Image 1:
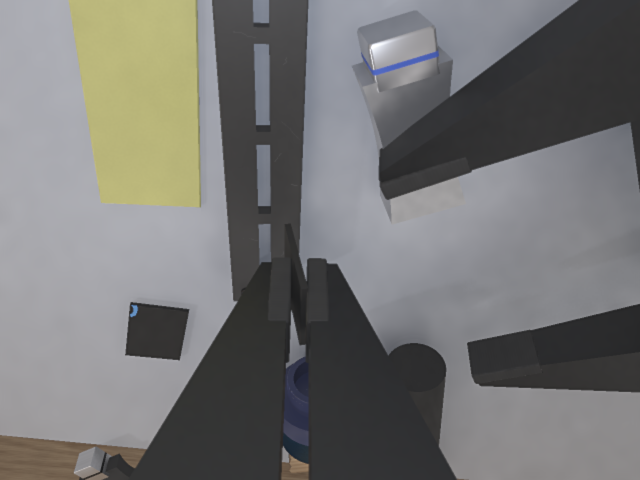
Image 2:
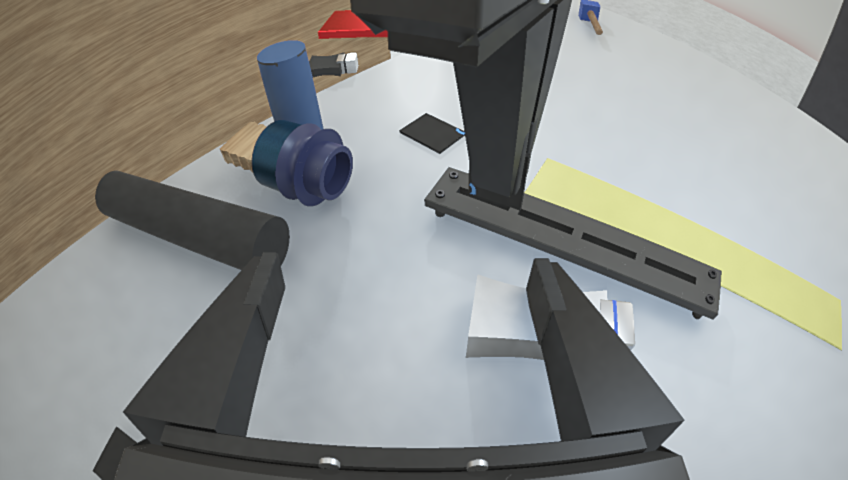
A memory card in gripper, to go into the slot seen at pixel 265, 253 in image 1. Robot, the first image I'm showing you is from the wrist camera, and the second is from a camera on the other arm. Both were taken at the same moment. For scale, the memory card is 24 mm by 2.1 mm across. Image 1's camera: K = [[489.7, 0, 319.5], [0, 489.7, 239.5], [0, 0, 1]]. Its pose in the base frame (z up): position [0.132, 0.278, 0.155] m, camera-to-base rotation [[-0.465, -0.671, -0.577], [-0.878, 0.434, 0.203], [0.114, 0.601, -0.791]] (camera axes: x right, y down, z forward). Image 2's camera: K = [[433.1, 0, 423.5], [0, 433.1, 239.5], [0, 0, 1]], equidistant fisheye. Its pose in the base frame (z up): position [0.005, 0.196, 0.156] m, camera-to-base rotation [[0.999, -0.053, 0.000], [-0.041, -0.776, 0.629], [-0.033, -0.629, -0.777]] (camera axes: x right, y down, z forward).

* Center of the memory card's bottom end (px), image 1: [287, 251]
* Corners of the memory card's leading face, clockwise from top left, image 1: [284, 223], [290, 223], [290, 277], [284, 278]
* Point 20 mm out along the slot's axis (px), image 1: [266, 290]
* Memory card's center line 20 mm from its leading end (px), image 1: [296, 290]
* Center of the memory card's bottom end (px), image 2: [495, 200]
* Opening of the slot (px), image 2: [483, 198]
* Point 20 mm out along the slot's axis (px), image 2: [486, 165]
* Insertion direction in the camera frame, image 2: [0.03, 0.63, 0.78]
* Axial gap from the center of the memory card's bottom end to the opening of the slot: 9 mm
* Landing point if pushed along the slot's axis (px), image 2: [493, 214]
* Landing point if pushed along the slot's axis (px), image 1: [285, 235]
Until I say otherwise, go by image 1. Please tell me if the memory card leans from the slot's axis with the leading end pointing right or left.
Left
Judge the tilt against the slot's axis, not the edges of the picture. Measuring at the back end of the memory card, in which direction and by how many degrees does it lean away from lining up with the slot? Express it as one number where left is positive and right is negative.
-5°
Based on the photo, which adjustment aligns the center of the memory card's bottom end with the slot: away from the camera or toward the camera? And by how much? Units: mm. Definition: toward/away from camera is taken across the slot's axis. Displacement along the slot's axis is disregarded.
7 mm away
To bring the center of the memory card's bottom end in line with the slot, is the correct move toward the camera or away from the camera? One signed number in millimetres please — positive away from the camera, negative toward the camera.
7
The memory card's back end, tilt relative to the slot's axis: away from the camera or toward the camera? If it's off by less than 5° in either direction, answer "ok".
ok
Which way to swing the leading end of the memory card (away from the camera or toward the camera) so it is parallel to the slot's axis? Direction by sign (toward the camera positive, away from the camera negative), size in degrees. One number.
0
